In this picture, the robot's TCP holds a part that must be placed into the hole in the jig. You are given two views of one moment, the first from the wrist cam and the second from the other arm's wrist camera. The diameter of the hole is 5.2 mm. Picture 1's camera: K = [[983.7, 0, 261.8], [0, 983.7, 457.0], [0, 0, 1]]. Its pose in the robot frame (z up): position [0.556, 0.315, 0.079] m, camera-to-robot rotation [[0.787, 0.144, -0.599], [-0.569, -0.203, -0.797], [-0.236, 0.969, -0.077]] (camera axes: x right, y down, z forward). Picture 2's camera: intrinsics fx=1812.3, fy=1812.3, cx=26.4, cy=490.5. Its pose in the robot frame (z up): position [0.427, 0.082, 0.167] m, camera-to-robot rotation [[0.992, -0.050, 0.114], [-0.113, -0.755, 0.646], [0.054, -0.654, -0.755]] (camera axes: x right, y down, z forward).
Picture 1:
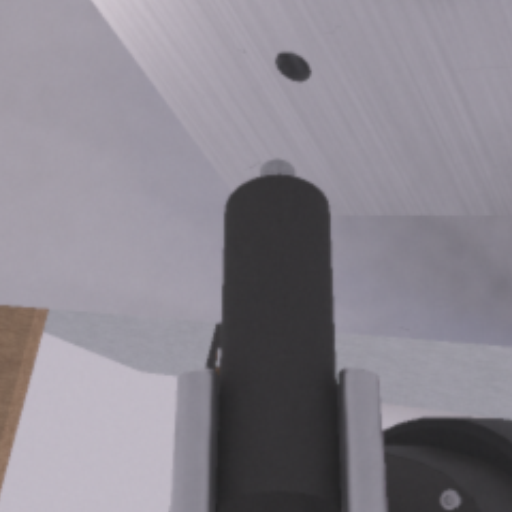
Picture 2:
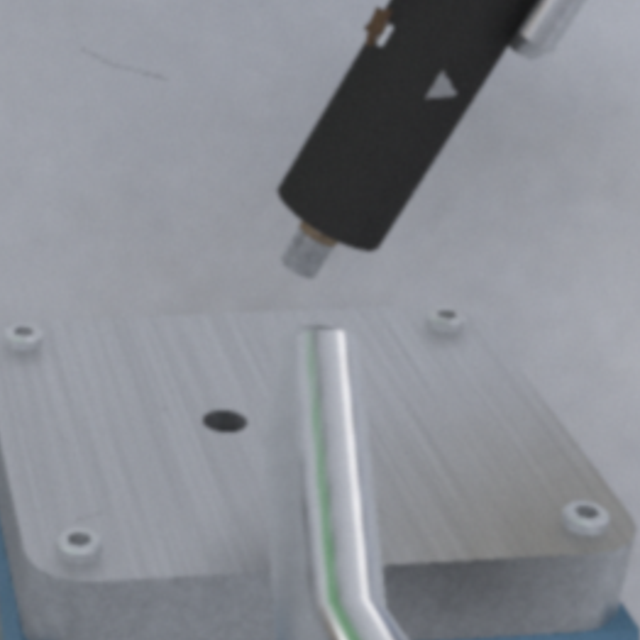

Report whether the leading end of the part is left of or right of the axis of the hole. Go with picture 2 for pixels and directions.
right
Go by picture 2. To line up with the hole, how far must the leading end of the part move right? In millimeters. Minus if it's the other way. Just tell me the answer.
-6.4
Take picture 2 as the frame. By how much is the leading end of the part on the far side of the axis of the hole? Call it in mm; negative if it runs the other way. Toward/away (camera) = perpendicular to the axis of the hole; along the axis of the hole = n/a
2.3
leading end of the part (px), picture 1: (277, 172)
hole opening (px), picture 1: (293, 66)
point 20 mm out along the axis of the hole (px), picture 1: (232, 184)
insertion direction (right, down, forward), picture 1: [0.39, -0.87, 0.31]
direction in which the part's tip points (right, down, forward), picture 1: [0.00, -0.88, 0.48]
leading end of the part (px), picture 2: (297, 267)
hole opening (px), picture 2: (224, 421)
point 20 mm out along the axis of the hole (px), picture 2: (239, 260)
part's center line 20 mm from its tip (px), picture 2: (395, 109)
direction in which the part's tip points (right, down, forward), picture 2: [-0.43, 0.76, 0.49]
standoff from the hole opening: 18.7 mm
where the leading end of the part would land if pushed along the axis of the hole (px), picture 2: (281, 416)
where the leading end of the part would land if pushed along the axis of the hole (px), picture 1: (333, 59)
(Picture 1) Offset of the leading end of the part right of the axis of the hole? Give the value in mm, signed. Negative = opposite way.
4.2
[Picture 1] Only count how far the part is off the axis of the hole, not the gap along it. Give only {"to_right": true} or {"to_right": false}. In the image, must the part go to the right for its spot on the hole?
{"to_right": false}
